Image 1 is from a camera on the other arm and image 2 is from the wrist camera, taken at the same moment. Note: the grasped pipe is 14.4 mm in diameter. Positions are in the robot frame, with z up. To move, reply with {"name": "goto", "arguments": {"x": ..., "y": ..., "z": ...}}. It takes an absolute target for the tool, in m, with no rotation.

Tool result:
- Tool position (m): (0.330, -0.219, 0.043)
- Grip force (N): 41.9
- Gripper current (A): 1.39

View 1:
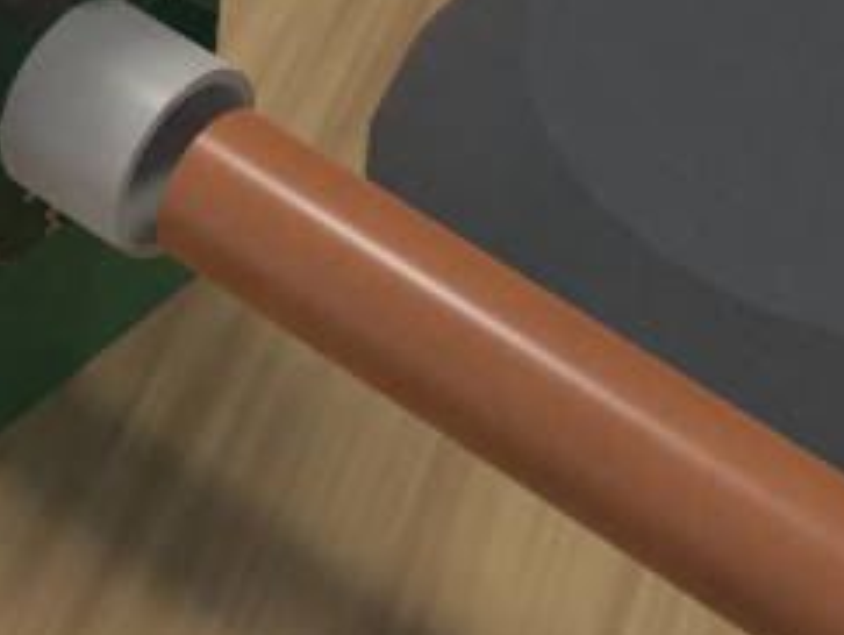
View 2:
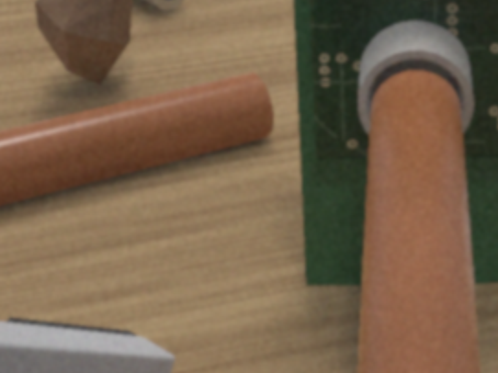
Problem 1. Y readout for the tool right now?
-0.219
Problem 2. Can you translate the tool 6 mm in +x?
{"name": "goto", "arguments": {"x": 0.336, "y": -0.219, "z": 0.043}}
